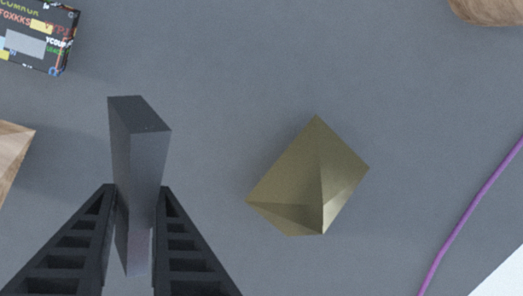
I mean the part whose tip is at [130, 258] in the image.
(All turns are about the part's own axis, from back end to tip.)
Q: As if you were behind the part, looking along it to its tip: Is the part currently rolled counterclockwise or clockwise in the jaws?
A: counterclockwise
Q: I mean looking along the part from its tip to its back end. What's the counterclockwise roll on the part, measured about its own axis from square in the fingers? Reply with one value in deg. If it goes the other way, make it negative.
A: -18
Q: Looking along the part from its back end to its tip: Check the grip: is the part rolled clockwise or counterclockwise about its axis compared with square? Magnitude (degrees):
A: counterclockwise, 18°
